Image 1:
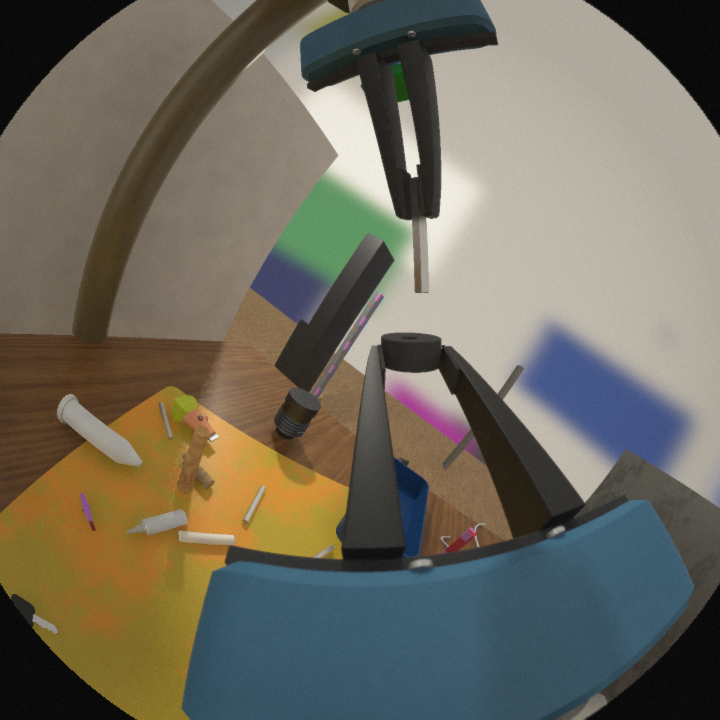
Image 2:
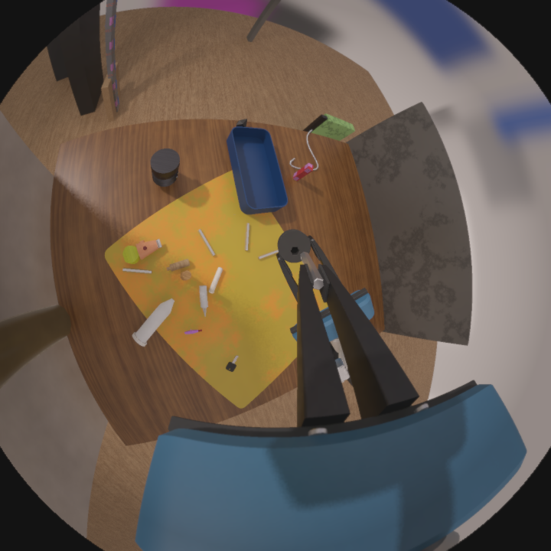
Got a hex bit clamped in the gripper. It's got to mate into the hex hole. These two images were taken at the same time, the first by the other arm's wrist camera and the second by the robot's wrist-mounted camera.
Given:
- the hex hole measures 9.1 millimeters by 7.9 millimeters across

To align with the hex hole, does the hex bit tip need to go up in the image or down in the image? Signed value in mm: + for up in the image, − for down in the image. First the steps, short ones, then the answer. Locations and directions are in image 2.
Tip at (304, 255), hex hole at (295, 251)
Gap along the axis ≈ 24.9 mm
Pushed straight in, it lands at (300, 250)
Its miss has a component of 0.4 px up in the image
Scale that way ≈ 0.94 px/mm
Offset = 0.4 / 0.94 = 0.4 mm
Answer: -0.4

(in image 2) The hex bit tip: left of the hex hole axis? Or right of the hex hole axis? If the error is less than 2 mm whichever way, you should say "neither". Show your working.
Tip at (304, 255), hex hole at (295, 251)
Gap along the axis ≈ 24.9 mm
Pushed straight in, it lands at (300, 250)
Its miss has a component of 5.6 px right
Scale that way ≈ 0.95 px/mm
Offset = 5.6 / 0.95 = 5.9 mm
Answer: Right

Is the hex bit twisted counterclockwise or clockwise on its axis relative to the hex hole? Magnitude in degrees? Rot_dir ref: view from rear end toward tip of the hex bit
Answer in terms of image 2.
Can't tell exactly from this view: probably between 39 degrees clockwise and 10 degrees clockwise. I'd look again from closer, or from another side.

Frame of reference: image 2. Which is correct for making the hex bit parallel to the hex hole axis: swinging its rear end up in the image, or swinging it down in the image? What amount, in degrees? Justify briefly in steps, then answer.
Tip at (304, 255)
50 mm back along its center line: (314, 276)
If it were straight, that would be at (315, 271)
The difference has a component of 5.6 px down in the image
At about 1.38 px/mm, that's 5.6 / 1.38 = 4.1 mm
Its rear end leans asin(4.1 / 50) = 5° that way, so its tip points up in the image
Answer: Up, 5 degrees
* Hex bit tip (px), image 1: (421, 292)
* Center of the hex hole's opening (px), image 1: (409, 337)
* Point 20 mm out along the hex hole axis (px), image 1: (410, 301)
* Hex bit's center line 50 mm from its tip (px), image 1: (418, 201)
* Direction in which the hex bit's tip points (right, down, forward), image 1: [0.05, 0.95, 0.31]
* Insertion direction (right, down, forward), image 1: [0.00, 0.97, 0.25]
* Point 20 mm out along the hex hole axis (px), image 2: (297, 255)
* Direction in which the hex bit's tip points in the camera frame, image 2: [-0.01, -0.38, 0.92]
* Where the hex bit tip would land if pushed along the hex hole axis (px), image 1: (420, 338)

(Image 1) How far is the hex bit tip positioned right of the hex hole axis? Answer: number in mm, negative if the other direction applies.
5.8

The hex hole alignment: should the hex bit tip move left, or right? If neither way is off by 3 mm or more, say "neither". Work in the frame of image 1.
Left

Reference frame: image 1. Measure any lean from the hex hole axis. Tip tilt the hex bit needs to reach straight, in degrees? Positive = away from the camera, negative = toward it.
-4°

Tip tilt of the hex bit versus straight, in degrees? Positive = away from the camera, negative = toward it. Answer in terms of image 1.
+4°
